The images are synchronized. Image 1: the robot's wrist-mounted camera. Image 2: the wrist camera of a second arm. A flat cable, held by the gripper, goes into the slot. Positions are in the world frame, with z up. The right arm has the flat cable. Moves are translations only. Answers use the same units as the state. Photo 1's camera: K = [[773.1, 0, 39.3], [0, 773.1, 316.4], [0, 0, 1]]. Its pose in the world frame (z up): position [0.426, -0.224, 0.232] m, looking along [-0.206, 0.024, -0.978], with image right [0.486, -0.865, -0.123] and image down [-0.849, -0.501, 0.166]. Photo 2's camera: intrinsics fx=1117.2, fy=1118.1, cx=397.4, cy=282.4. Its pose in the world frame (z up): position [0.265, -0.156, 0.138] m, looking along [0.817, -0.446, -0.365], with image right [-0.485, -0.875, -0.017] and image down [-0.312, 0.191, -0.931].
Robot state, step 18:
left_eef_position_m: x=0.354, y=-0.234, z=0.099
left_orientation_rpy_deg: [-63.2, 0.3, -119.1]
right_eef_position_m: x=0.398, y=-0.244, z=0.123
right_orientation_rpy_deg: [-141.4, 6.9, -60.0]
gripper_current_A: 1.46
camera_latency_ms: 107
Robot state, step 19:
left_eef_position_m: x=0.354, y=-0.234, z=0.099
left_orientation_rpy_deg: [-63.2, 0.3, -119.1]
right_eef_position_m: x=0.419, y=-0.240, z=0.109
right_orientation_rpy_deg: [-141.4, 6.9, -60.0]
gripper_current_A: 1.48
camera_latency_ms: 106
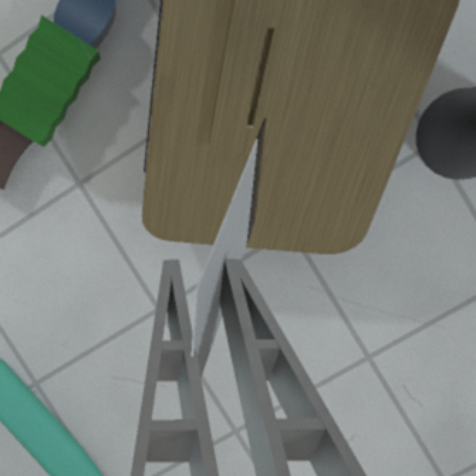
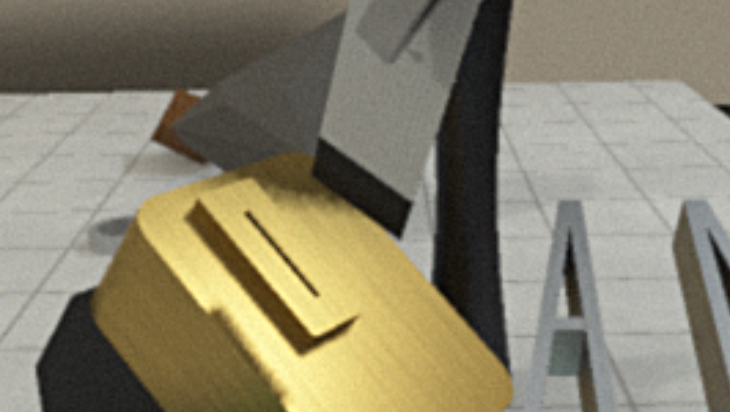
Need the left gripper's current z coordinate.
0.099 m

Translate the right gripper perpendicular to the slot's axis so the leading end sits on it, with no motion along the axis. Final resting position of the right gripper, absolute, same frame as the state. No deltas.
x=0.424, y=-0.238, z=0.113

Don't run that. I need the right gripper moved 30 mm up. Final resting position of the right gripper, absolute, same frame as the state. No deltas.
x=0.419, y=-0.240, z=0.139
